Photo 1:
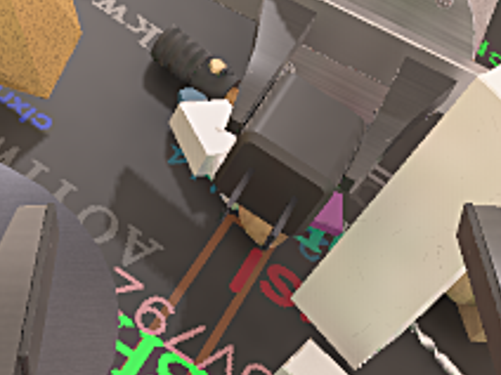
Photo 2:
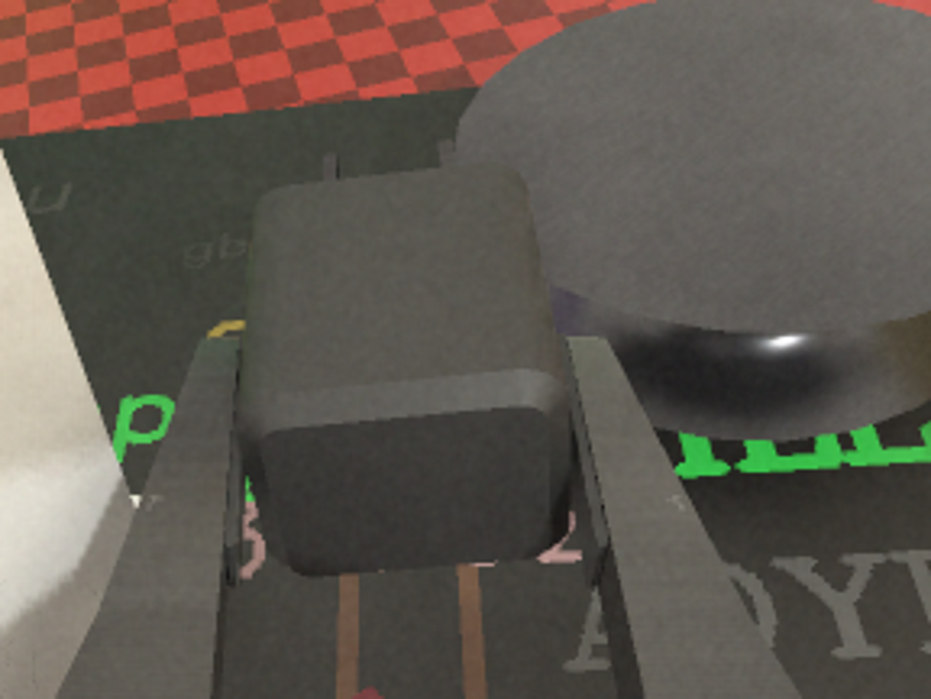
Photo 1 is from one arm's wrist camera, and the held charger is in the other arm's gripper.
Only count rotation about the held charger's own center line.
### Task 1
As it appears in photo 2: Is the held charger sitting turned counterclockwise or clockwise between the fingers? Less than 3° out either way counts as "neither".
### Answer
Counterclockwise

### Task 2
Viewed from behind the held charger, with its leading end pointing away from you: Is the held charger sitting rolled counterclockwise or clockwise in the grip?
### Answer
Counterclockwise

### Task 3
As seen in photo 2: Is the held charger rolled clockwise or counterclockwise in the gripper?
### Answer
Counterclockwise

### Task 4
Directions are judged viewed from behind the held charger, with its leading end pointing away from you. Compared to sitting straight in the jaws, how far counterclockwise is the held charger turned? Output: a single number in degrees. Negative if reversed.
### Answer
8
